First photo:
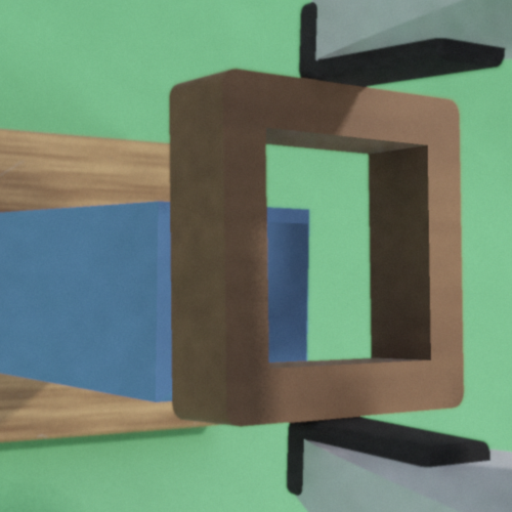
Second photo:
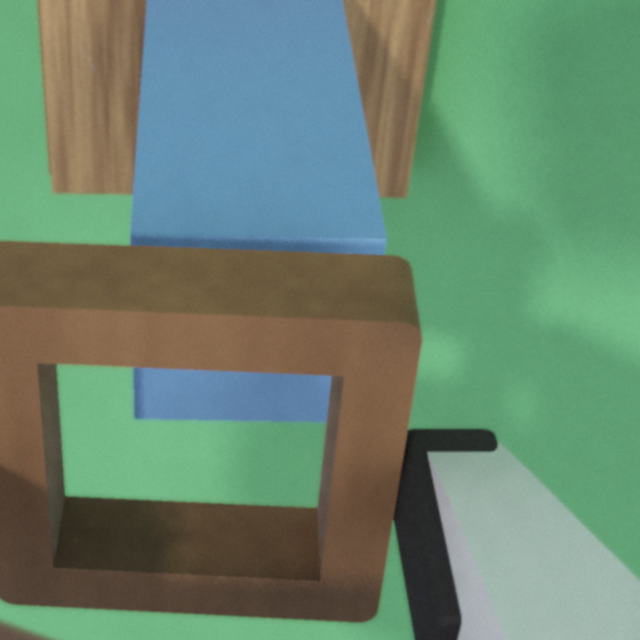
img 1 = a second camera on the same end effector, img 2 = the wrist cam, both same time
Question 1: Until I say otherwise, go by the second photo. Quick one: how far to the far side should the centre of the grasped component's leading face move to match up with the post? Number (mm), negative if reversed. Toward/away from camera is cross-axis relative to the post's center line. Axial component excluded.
0.3

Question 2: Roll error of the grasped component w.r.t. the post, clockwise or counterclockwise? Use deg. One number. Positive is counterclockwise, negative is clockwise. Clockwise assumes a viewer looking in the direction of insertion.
0

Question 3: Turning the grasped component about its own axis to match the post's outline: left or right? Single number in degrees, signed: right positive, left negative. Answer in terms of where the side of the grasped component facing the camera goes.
0

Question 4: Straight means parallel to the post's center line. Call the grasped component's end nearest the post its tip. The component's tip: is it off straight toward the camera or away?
Away, by 2°.

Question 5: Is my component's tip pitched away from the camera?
Yes.

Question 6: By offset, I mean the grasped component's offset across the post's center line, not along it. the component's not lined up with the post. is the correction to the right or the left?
to the right

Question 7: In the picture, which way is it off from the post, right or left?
left
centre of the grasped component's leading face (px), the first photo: (294, 254)
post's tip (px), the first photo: (246, 302)
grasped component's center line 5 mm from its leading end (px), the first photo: (325, 252)
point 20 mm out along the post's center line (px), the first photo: (364, 308)
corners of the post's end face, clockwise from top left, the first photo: (181, 218), (308, 223), (306, 379), (179, 386)
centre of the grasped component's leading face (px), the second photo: (192, 407)
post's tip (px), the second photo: (253, 347)
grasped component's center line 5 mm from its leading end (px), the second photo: (190, 445)
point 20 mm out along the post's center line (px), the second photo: (260, 501)
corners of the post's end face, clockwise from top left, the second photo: (151, 265), (364, 268), (345, 422), (152, 419)
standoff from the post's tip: 8.6 mm
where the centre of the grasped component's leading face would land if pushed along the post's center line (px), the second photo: (193, 346)
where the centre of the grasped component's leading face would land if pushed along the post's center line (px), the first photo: (247, 254)

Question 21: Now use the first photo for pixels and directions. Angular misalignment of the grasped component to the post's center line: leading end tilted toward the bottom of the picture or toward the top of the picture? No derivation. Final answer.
down

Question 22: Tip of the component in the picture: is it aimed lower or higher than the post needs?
lower
